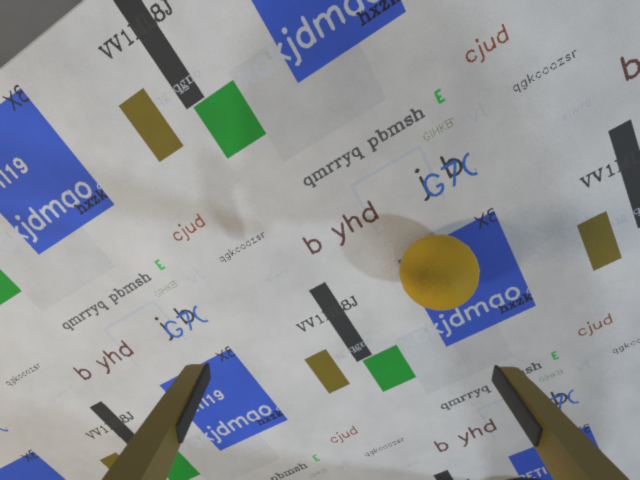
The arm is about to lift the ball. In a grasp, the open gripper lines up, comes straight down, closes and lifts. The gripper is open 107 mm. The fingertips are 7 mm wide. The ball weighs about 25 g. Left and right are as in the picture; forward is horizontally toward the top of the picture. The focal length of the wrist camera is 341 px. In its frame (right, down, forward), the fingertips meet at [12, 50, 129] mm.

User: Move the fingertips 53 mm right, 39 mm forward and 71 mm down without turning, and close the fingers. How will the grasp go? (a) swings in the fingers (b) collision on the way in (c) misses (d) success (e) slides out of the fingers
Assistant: c
